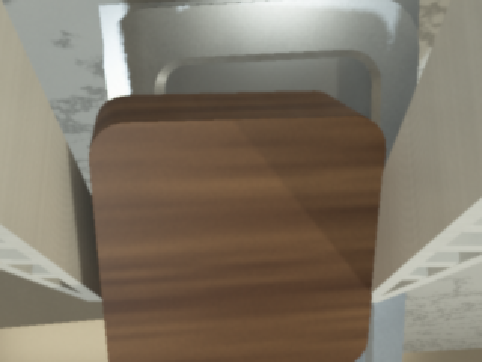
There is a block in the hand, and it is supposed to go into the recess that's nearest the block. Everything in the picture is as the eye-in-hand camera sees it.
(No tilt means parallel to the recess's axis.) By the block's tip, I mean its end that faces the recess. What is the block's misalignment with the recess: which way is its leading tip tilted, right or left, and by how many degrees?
Left, 11.1 degrees

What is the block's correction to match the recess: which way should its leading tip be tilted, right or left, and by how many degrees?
Right, 11.1 degrees

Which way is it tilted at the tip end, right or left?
left

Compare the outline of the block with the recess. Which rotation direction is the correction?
Counterclockwise

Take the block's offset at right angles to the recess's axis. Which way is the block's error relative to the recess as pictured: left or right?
Left

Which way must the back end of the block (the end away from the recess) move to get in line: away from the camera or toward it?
Away from the camera

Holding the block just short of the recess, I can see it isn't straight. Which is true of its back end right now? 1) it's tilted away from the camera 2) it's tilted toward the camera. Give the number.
2

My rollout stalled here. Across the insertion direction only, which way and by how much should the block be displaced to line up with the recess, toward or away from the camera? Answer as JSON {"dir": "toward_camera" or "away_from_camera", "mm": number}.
{"dir": "toward_camera", "mm": 3}

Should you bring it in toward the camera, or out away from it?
In toward the camera

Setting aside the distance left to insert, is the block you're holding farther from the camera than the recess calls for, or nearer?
Farther
